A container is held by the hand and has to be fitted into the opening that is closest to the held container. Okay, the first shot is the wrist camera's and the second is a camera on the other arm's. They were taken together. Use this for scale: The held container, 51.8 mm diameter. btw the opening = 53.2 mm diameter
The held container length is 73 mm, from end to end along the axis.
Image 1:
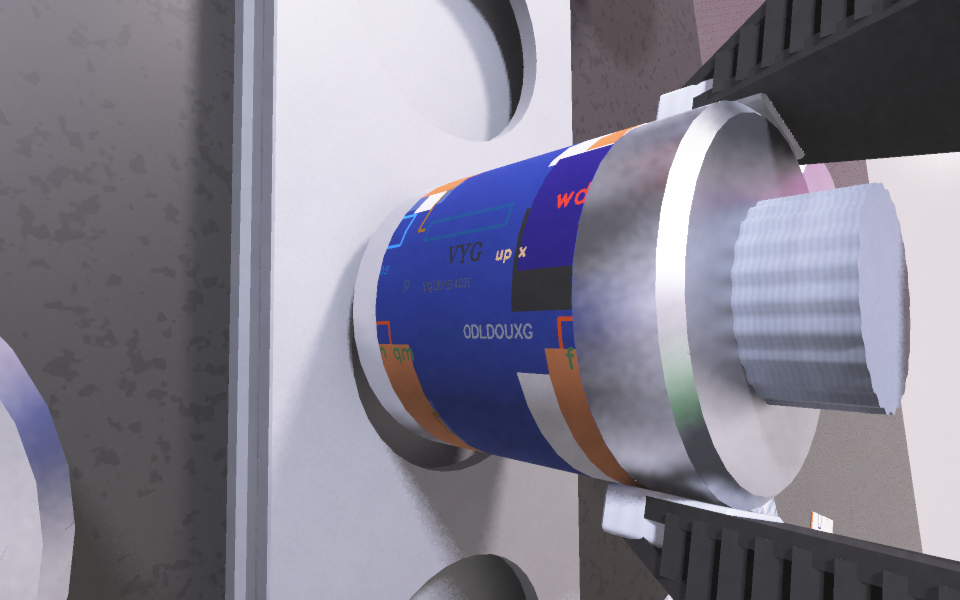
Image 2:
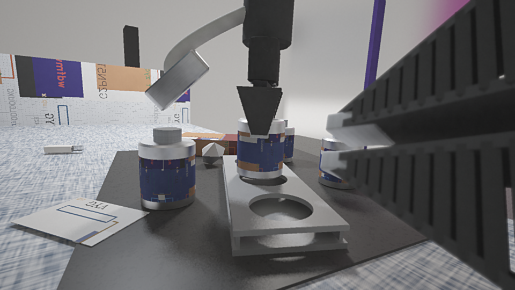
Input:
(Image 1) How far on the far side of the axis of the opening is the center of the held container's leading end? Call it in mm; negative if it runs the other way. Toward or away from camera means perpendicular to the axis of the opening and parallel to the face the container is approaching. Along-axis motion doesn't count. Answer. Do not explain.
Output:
-4
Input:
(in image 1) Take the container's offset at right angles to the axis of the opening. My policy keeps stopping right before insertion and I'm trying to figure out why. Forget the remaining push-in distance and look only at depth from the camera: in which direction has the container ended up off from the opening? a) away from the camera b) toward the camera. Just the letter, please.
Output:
b
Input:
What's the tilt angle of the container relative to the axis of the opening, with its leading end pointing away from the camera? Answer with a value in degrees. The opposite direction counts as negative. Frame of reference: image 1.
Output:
0
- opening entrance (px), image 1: (460, 344)
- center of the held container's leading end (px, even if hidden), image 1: (458, 313)
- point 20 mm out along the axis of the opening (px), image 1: (530, 346)
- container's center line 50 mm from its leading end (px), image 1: (691, 305)
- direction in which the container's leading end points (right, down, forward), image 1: [-0.69, 0.04, 0.72]
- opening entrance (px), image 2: (263, 177)
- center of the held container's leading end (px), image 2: (259, 173)
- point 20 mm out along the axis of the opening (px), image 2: (264, 160)
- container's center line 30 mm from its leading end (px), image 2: (260, 147)
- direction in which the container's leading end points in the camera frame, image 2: [-0.04, 0.98, 0.18]
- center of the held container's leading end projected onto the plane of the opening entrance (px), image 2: (259, 176)
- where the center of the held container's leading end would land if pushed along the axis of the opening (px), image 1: (447, 314)
